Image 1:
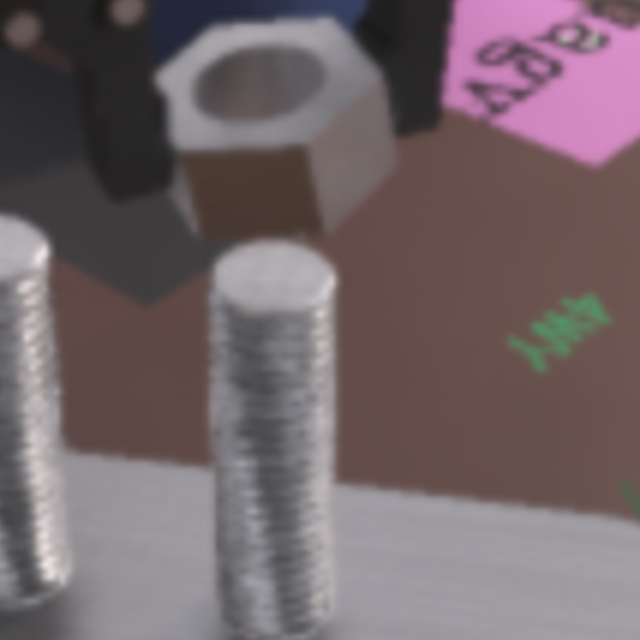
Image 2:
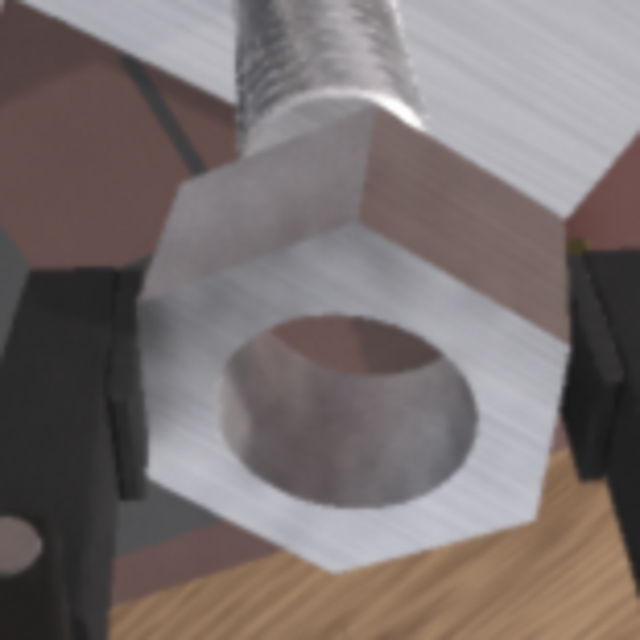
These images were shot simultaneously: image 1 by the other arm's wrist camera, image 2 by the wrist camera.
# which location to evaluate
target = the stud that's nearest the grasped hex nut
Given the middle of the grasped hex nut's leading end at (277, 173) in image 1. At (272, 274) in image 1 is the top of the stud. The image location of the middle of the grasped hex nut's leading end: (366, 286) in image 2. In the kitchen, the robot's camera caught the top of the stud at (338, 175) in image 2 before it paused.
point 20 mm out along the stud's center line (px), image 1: (271, 166)
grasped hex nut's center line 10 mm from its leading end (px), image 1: (266, 120)
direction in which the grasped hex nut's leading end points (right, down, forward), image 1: [0.23, 0.83, 0.51]
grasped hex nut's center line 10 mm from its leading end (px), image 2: (354, 360)
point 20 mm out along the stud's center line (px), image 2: (355, 300)
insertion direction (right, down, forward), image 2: [0.01, -0.59, 0.81]
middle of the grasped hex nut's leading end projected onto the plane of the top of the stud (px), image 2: (349, 173)
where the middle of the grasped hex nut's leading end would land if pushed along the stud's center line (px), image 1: (278, 272)

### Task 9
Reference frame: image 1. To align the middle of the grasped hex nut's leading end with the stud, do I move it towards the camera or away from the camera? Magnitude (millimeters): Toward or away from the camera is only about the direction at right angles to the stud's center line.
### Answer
0.6 mm towards

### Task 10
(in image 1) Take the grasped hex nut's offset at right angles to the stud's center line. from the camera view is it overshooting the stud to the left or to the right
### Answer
to the right

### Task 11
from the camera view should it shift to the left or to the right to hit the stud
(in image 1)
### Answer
to the left

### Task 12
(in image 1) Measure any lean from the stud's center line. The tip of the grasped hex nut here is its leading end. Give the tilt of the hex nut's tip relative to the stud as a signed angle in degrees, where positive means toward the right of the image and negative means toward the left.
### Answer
+9°

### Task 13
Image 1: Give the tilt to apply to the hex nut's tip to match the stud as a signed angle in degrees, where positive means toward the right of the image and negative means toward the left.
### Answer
-9°

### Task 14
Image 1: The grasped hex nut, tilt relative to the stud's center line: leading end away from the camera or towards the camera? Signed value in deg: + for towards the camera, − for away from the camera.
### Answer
-4

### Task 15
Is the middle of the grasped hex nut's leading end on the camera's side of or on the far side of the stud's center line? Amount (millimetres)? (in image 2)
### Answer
0.0 mm
